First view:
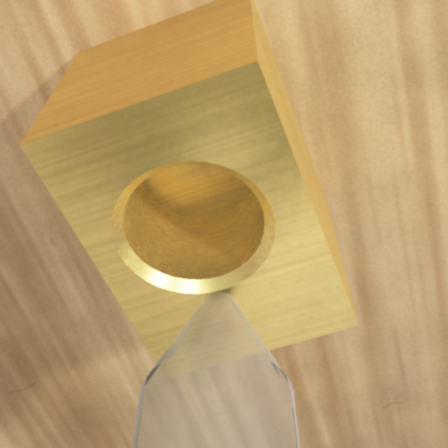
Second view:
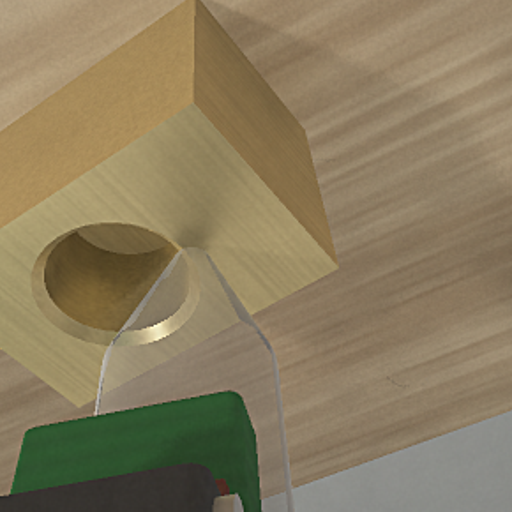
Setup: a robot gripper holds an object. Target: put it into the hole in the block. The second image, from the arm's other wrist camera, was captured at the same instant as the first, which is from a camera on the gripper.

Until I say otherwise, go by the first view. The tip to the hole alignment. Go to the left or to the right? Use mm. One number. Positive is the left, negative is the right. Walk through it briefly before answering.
Tip at [218, 304], hole at [193, 231]
Gap along the axis ≈ 2.7 mm
Pushed straight in, it lands at [219, 295]
Its miss has a component of 28.3 px to the right
Scale that way ≈ 4.95 px/mm
Offset = 28.3 / 4.95 = 5.7 mm
=> +5.7

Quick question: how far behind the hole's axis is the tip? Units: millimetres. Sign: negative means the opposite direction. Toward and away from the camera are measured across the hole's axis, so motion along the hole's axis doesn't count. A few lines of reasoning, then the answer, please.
The first view: tip at [218, 304], hole at [193, 231]
The second view: tip at [192, 260], hole at [116, 288]
Let g be the gap along the axis, d the offset away from the first view's camera, and s the offset to the right in the first view
s ≈ 5.7 mm
In the first view it looks 14.4 mm out along the axis: 0.6 g + 0.8 d - 0.03 s = 14.4
In the second view it looks -6.1 mm out along the axis: 0.71 g - 0.27 d - 0.65 s = -6.1
Solving: g = 2.8 mm, d = 16.1 mm
=> +16.1
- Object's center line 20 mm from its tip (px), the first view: [217, 383]
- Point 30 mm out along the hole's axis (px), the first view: [183, 350]
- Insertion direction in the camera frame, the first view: [-0.02, -0.49, 0.87]
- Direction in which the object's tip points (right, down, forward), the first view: [-0.02, -0.48, 0.88]
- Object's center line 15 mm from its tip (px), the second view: [191, 326]
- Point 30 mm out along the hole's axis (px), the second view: [95, 434]
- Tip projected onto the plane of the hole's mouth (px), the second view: [192, 250]

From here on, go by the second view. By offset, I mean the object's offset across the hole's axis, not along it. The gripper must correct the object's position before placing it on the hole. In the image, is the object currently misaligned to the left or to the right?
To the right
